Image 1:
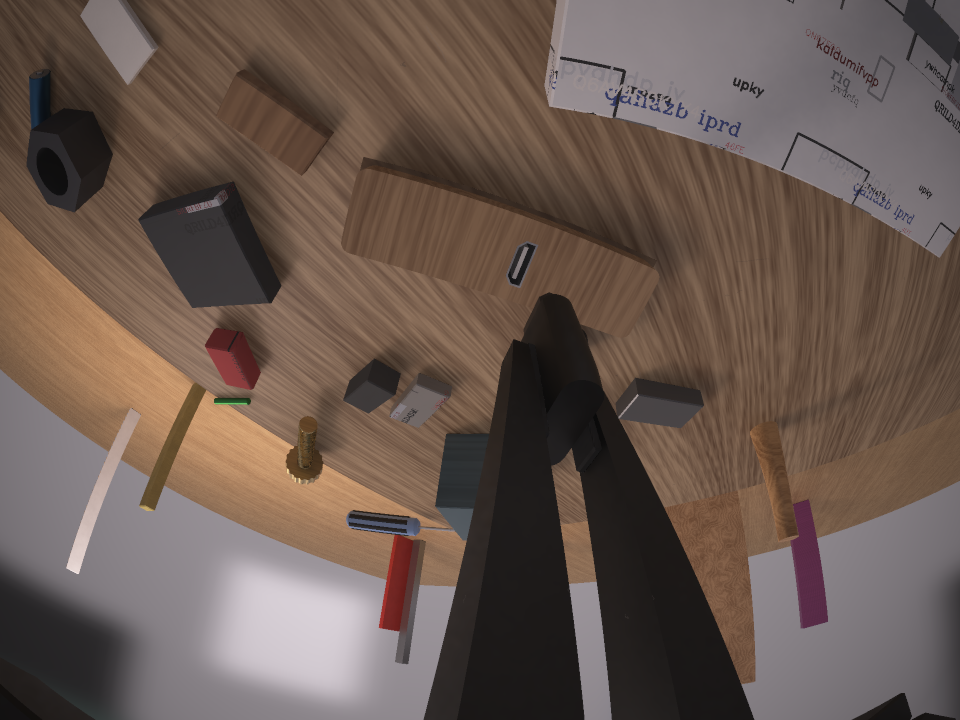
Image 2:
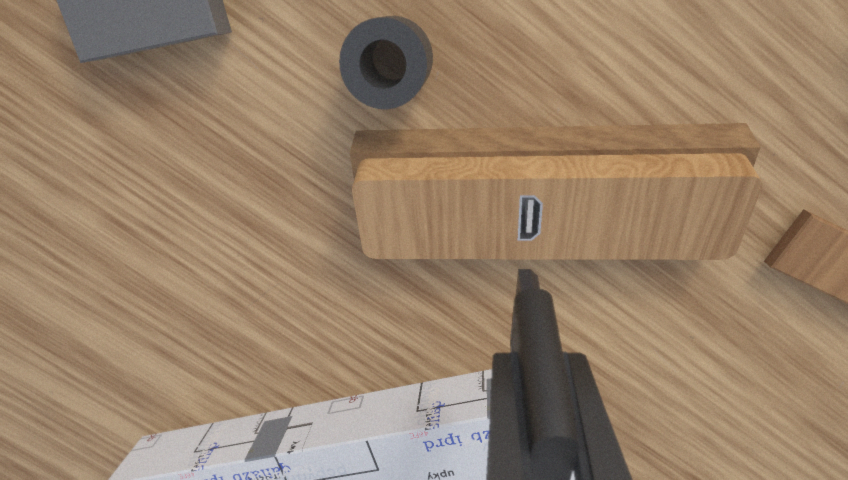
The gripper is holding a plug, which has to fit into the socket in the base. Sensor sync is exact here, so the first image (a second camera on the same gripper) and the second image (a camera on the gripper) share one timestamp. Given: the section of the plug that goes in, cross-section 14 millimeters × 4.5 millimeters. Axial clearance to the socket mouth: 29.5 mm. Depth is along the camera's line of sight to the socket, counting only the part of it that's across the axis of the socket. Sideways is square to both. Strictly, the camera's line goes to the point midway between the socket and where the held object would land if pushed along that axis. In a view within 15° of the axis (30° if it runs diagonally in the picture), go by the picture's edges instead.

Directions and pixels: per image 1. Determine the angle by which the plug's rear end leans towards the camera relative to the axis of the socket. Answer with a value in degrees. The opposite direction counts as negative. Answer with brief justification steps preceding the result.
If it were straight, the plug would be seen about 28° from end-on
It's seen about 26° from end-on
Its rear end leans 28 - 26 = 2° closer to the camera, so its tip points farther from the camera
So: 2
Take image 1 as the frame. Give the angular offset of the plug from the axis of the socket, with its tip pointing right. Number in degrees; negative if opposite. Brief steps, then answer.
Tip at [539, 315]
30 mm back along its center line: [554, 383]
If it were straight, that would be at [560, 385]
The difference has a component of 6.1 px left
At about 5.16 px/mm, that's 6.1 / 5.16 = 1.2 mm
Its rear end leans asin(1.2 / 30) = 2° that way, so its tip points right
So: 2
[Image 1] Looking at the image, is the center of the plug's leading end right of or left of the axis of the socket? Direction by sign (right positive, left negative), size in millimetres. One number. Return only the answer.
0.4
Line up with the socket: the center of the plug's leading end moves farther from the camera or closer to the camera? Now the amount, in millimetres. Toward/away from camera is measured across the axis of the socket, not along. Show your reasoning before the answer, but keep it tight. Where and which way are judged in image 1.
Image 1: tip at [539, 315], socket at [520, 263]
Image 2: tip at [525, 290], socket at [530, 218]
Let g be the gap along the axis, d the offset away from image 1's camera, and s the offset to the right in image 1
s ≈ 0.4 mm
In image 1 it looks 14.0 mm out along the axis: 0.35 g + 0.94 d = 14.0
In image 2 it looks 16.1 mm out along the axis: 0.63 g - 0.66 d + 0.41 s = 16.1
Solving: g = 29.4 mm, d = 3.9 mm
So: closer, 3.9 mm
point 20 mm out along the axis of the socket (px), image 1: [528, 288]
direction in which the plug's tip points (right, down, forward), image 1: [0.04, -0.53, 0.84]
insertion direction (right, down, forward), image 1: [-0.01, -0.55, 0.84]
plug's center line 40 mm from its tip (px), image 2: [549, 453]
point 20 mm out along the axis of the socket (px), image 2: [535, 270]
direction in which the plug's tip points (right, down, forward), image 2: [0.03, -0.65, 0.76]
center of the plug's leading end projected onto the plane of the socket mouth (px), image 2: [519, 210]
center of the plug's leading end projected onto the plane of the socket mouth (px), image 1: [525, 274]
